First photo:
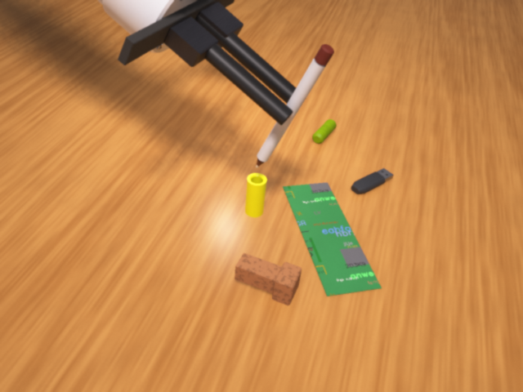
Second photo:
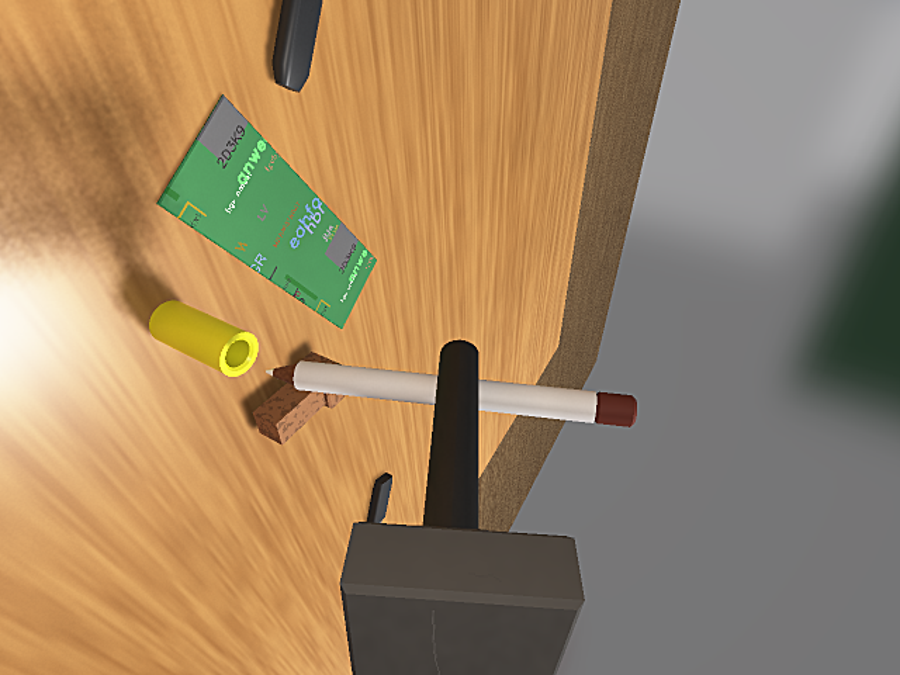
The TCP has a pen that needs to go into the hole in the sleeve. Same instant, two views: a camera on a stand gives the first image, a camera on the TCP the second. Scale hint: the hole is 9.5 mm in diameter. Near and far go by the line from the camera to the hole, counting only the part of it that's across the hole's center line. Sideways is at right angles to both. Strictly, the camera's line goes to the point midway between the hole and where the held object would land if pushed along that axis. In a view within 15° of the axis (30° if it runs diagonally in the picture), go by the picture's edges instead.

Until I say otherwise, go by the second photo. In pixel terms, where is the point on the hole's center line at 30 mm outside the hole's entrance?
[311, 389]
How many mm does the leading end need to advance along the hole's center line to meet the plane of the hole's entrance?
12.0 mm
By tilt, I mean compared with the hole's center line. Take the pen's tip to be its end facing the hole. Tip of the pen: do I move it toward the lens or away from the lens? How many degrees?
Away from the lens, 10°
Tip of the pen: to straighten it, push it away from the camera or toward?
Away
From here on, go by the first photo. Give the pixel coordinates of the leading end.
[256, 167]
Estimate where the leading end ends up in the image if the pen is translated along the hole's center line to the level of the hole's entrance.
[255, 179]
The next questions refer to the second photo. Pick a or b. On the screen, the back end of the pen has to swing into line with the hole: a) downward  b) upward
a
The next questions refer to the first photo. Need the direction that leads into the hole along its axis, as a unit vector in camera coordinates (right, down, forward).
[-0.07, 0.76, 0.65]
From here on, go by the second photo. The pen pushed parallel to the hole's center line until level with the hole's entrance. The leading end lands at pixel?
[238, 358]
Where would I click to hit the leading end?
[266, 371]
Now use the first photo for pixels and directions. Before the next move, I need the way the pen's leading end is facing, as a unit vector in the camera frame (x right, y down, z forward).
[-0.40, 0.62, 0.68]
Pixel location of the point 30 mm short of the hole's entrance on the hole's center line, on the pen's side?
[259, 147]
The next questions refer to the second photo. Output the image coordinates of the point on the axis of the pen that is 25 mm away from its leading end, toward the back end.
[343, 380]
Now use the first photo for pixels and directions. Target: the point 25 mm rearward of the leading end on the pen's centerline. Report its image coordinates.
[270, 144]
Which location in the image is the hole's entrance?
[257, 179]
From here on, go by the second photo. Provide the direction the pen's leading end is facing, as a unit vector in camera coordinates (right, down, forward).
[-0.99, -0.09, 0.14]
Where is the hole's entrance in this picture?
[239, 354]
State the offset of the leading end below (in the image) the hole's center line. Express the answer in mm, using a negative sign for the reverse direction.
1.2
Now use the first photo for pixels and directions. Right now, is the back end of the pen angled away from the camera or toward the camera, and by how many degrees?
Toward the camera, 6 degrees
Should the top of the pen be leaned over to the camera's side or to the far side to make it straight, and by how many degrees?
To the far side, 6 degrees.
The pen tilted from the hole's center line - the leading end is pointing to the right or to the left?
left
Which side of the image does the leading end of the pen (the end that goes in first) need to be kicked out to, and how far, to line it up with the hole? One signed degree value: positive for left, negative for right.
-20°
